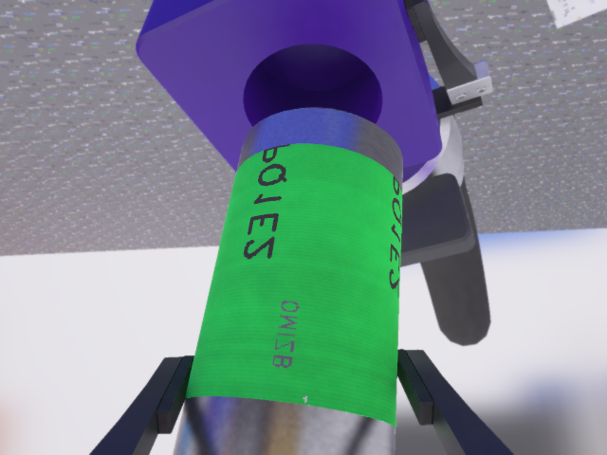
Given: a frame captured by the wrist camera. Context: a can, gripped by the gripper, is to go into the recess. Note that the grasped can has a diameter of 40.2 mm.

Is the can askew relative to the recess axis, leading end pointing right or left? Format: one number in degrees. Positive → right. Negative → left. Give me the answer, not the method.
5

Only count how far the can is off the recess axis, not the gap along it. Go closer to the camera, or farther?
Farther.

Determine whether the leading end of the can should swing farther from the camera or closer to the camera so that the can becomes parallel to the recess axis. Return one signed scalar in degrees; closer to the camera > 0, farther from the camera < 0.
-8

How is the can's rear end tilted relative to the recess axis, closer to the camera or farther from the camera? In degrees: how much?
8 degrees farther
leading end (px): (322, 157)
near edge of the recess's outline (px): (313, 43)
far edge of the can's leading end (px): (321, 194)
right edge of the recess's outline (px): (382, 107)
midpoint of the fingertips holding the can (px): (294, 360)
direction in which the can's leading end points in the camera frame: [0.12, -0.88, 0.46]
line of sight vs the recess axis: 40 degrees
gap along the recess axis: 26.9 mm
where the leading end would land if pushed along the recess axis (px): (323, 88)
